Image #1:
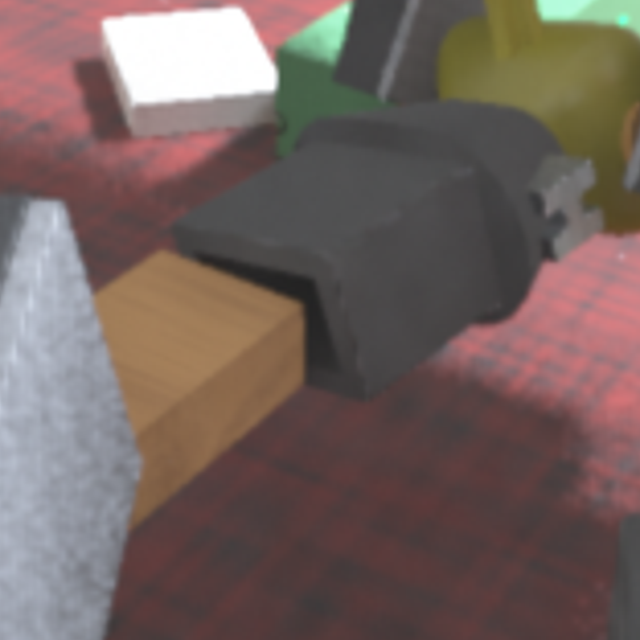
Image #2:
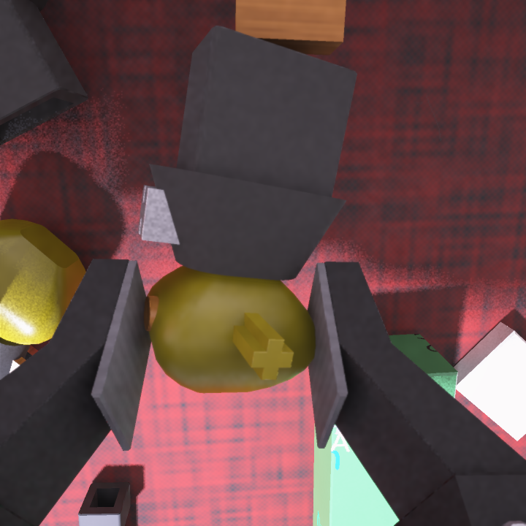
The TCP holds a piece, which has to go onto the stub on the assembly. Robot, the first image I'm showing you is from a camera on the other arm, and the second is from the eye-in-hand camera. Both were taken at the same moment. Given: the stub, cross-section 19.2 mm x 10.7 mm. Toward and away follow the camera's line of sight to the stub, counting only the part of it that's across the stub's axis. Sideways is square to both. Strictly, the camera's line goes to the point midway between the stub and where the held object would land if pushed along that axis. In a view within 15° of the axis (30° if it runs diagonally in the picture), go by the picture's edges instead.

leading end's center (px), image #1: (266, 311)
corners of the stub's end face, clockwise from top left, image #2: (235, 36), (343, 41), (329, 55), (235, 51)
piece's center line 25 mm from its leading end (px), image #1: (416, 214)
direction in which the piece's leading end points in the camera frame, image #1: [-0.58, 0.44, -0.68]
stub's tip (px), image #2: (286, 46)

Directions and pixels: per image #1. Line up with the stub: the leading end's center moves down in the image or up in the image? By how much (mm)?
2 mm up

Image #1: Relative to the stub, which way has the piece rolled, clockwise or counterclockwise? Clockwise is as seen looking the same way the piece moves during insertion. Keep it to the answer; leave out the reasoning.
clockwise

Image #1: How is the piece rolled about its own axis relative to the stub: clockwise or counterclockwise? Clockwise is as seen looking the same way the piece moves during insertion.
clockwise
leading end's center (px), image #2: (272, 62)

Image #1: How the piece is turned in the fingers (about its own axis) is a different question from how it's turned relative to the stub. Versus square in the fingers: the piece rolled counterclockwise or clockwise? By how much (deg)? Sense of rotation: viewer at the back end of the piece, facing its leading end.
18° clockwise
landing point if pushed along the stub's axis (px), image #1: (251, 322)

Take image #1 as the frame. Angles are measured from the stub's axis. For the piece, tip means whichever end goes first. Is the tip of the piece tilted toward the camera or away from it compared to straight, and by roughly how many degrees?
Away from the camera, 10°

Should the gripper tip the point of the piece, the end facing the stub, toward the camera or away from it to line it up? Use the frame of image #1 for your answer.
Toward the camera

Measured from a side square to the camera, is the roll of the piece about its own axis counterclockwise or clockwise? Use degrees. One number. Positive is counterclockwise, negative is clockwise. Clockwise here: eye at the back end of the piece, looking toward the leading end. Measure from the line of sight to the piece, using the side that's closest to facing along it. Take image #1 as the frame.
+30
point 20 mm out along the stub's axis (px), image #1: (337, 238)
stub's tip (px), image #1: (232, 316)
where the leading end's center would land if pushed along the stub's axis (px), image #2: (272, 45)
